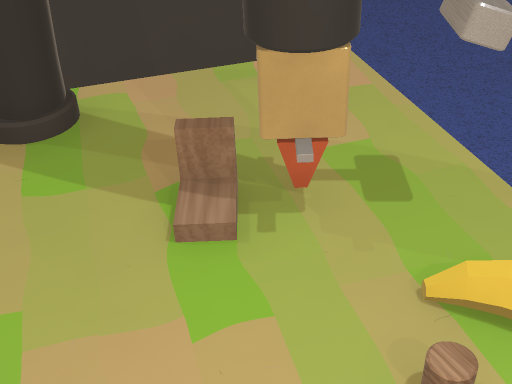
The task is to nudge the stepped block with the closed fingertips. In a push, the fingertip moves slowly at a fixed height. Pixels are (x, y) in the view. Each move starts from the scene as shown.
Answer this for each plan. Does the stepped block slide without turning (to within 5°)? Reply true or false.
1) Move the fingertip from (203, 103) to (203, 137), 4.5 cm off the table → true
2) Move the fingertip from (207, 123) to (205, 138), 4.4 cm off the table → true
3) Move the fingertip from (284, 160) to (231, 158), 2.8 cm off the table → false
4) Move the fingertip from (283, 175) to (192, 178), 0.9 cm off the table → false
